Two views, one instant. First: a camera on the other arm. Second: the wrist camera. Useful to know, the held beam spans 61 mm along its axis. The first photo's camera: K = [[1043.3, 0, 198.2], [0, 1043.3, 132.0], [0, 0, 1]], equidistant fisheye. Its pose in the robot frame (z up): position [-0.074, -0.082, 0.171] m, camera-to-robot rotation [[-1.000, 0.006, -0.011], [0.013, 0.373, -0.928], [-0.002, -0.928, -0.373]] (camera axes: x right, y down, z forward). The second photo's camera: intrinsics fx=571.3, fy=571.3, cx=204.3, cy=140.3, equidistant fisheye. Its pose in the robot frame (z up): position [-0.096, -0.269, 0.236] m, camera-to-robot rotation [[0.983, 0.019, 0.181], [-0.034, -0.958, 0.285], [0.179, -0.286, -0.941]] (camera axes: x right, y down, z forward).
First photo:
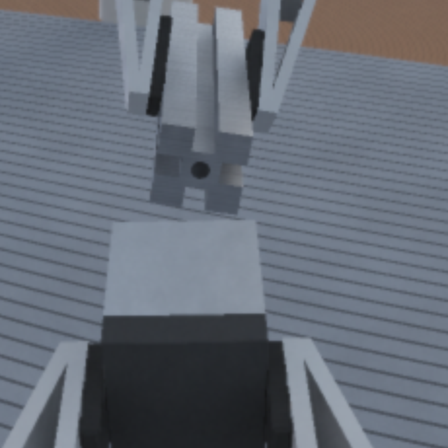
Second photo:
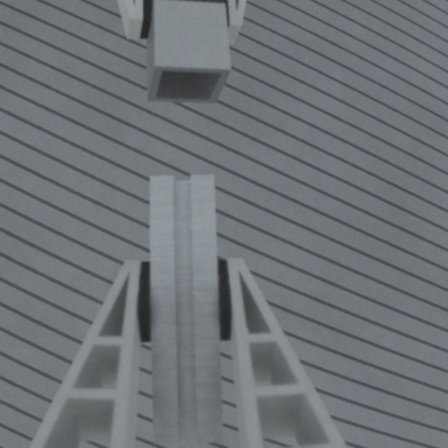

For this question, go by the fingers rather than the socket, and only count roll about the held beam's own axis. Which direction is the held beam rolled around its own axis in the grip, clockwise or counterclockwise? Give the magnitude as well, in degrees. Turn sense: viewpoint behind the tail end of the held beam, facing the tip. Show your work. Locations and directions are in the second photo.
Across its tip, its midline runs from (152, 185) to (213, 183)
Square in the fingers, that would run from (152, 185) to (213, 183)
So it's rolled about 0°
Answer: 0°
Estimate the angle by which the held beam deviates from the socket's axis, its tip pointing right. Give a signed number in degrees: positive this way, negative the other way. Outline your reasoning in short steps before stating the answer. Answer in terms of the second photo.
Tip at (182, 184)
50 mm back along its center line: (187, 392)
If it were straight, that would be at (192, 392)
The difference has a component of 4.9 px left
At about 4.4 px/mm, that's 4.9 / 4.4 = 1.1 mm
Its tail end leans asin(1.1 / 50) = 1° that way, so its tip points right
Answer: 1
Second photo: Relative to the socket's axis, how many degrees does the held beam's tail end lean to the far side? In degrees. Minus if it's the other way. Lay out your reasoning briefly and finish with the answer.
If it were straight, the held beam would be seen about 72° from end-on
It's seen about 73° from end-on
Its tail end leans 73 - 72 = 1° to the far side, so its tip points to the near side
Answer: 1
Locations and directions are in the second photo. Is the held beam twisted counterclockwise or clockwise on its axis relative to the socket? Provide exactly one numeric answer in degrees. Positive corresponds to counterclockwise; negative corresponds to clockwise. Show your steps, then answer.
Across its tip, its midline runs from (152, 185) to (213, 183)
Matched to the socket, that would run from (152, 183) to (212, 185)
So it's rolled about 10° counterclockwise
Answer: 10
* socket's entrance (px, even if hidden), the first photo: (185, 278)
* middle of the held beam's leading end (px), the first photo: (200, 170)
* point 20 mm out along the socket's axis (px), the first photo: (185, 205)
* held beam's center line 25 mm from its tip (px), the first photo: (200, 106)
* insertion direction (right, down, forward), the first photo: [0.01, 0.47, -0.88]
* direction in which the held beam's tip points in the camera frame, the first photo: [0.00, 0.44, -0.90]
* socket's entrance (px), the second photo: (187, 86)
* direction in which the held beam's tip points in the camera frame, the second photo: [-0.03, -0.93, 0.36]
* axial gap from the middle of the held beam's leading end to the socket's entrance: 28.2 mm
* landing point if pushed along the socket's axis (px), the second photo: (178, 82)
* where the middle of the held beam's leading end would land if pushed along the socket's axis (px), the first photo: (203, 269)
